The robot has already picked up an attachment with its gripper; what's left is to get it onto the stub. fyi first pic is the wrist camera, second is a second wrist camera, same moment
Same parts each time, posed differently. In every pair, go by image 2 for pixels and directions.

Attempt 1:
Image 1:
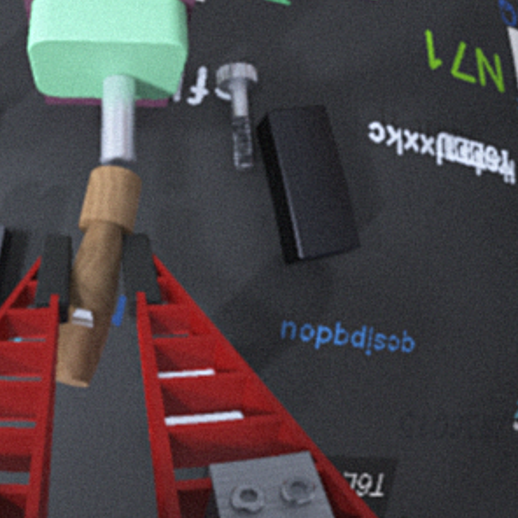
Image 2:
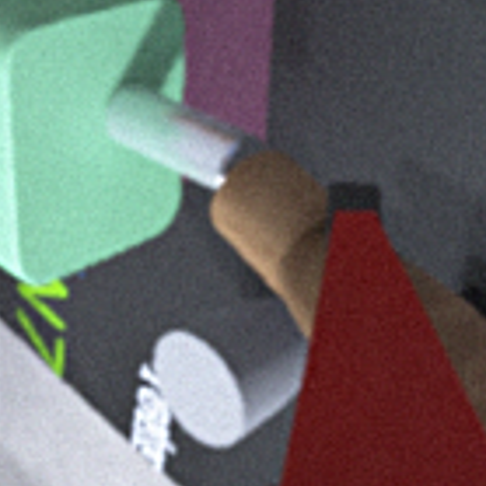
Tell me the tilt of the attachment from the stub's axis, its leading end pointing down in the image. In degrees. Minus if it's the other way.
-15

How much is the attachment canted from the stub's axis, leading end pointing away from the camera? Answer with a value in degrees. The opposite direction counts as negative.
5

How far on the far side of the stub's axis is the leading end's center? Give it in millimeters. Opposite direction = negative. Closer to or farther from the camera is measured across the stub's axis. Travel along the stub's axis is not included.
-4

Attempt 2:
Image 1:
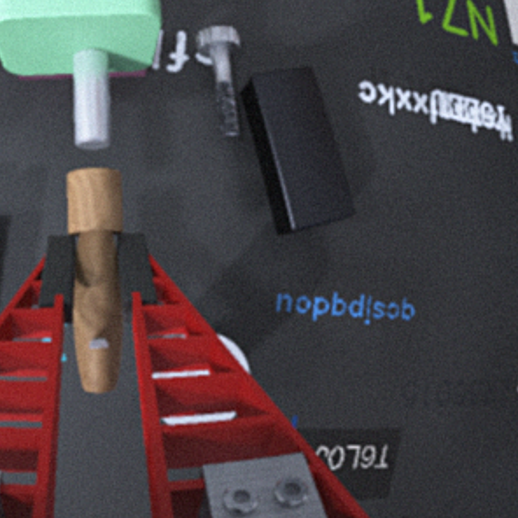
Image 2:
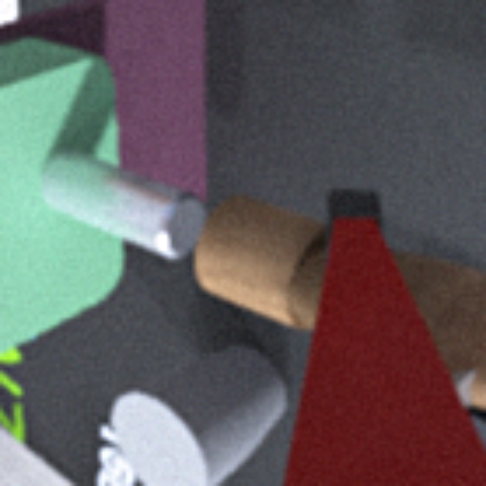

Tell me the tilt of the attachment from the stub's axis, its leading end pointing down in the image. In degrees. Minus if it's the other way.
0

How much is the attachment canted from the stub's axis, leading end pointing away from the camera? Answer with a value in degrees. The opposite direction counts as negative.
0

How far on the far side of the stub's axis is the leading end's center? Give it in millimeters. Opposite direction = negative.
0
